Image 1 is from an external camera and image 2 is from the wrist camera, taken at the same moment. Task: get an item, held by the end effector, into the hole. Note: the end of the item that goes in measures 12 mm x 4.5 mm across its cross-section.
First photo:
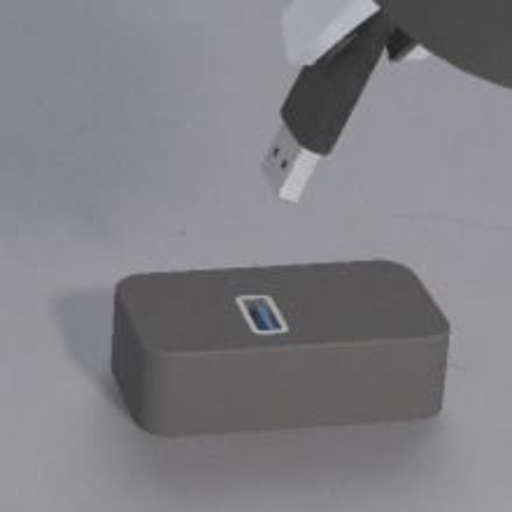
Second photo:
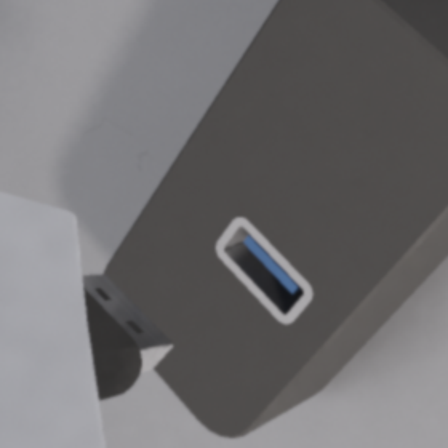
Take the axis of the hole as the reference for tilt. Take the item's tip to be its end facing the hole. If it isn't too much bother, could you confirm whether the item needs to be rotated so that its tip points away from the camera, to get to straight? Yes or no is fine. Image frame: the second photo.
No
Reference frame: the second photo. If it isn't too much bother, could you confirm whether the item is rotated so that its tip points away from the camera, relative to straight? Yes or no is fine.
Yes
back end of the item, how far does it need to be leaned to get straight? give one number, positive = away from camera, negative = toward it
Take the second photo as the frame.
+21°
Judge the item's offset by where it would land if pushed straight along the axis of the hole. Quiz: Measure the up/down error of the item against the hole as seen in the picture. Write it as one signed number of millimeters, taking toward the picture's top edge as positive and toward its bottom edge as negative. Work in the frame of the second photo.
+0.8 mm
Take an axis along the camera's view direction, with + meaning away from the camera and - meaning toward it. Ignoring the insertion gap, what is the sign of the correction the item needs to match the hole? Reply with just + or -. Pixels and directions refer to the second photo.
+
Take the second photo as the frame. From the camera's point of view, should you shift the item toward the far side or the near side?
The far side
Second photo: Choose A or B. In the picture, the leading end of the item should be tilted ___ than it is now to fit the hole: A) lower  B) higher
B
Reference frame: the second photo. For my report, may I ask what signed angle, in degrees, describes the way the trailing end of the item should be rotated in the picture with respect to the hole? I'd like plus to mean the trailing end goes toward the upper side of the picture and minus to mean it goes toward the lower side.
-6°
